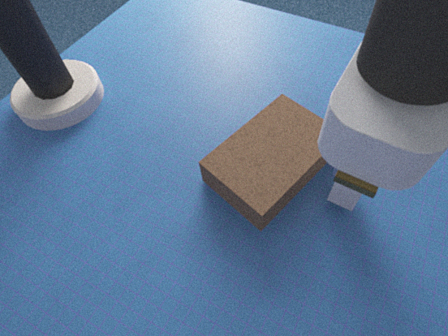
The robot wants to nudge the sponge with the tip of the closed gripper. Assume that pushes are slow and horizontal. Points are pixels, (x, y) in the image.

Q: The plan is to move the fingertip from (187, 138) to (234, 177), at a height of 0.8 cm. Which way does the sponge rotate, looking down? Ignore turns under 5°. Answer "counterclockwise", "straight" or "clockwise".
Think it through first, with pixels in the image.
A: In the image, it goes mostly right.
The center of mass is at (272, 156). Projected to the push's height, it's at (271, 161).
The push's line passes below the center of mass.
Pushing right, below the center of mass, turns it counterclockwise.
Answer: counterclockwise
